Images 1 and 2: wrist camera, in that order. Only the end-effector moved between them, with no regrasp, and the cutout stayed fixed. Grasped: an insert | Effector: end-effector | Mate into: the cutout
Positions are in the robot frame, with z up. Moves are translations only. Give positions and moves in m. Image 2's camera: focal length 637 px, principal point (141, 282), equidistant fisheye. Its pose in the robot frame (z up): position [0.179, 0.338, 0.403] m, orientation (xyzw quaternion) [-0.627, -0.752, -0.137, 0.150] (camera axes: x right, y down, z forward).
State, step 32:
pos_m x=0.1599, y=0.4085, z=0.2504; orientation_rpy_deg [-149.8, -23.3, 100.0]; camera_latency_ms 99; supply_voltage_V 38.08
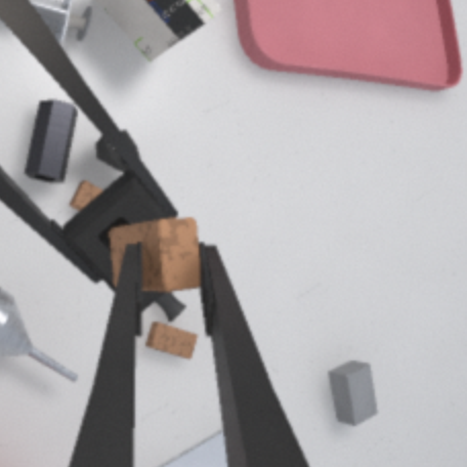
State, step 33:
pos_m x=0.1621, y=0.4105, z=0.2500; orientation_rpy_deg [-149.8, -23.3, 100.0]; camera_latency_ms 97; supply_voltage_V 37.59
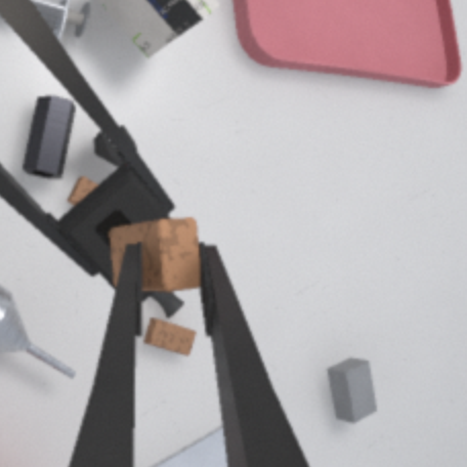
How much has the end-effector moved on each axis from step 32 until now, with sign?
x=0.0022, y=0.0020, z=-0.0004
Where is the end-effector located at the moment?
x=0.1621, y=0.4105, z=0.2500
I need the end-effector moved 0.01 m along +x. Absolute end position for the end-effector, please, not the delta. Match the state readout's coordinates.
x=0.1721, y=0.4105, z=0.2500
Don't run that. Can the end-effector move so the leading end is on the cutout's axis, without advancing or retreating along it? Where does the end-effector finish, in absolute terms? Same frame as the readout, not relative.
x=0.1646, y=0.4139, z=0.2498
